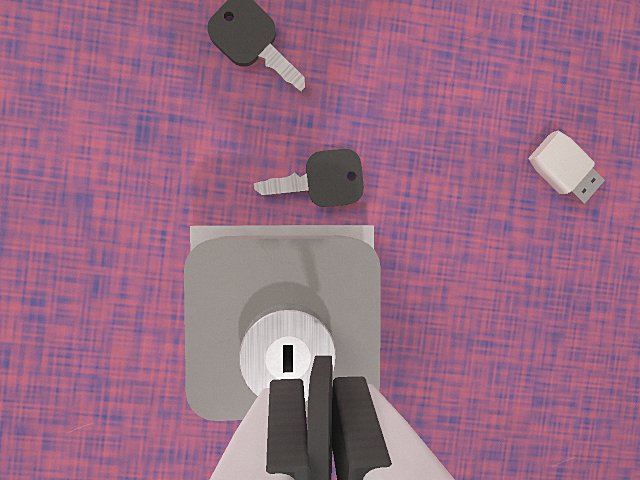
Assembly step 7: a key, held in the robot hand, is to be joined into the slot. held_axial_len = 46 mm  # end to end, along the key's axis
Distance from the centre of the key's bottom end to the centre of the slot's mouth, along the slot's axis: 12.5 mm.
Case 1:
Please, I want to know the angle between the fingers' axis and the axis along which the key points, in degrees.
22 degrees
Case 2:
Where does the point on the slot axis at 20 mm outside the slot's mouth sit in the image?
[289, 386]
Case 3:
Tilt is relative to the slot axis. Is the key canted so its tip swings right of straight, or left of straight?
Right
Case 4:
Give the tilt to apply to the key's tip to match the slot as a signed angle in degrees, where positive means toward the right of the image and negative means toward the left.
-8°
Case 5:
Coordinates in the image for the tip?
[328, 368]
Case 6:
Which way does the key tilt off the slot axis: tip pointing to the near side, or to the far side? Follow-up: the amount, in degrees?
far side, 5 degrees
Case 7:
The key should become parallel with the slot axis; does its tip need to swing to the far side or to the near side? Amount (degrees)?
near side, 5 degrees
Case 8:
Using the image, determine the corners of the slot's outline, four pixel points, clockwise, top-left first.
[283, 344], [293, 344], [293, 372], [283, 372]
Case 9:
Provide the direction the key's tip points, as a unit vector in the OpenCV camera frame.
[0.07, 0.03, 1.00]
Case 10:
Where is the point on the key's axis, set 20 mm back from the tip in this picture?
[325, 396]
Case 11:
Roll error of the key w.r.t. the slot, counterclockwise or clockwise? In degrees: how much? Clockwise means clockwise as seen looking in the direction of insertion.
0 degrees
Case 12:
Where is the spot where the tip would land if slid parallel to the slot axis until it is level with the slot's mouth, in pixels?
[323, 353]
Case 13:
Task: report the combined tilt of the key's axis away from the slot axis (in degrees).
10 degrees
